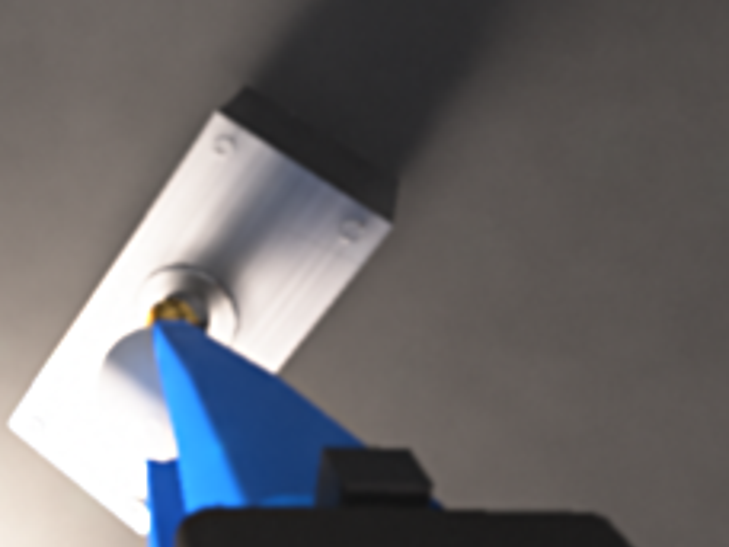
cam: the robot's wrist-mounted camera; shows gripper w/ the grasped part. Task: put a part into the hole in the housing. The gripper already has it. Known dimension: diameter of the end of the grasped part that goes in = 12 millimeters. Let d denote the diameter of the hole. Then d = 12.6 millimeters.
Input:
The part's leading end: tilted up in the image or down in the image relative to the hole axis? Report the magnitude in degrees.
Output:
5° up

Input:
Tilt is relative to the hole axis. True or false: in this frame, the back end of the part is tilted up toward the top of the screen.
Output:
False

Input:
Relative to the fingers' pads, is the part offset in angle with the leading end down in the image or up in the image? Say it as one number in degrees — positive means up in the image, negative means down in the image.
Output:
1

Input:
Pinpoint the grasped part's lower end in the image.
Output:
x=171, y=320

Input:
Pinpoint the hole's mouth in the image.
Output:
x=183, y=317

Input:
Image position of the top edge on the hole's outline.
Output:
x=184, y=291

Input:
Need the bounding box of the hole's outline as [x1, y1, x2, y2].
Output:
[156, 291, 211, 343]

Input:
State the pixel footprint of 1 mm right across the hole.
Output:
4.5

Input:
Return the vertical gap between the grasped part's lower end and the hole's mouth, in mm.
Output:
2.8

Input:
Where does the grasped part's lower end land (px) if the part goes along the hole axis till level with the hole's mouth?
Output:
x=174, y=315

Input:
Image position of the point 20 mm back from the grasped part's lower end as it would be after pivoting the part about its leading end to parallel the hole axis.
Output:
x=146, y=359

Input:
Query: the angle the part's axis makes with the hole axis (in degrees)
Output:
11
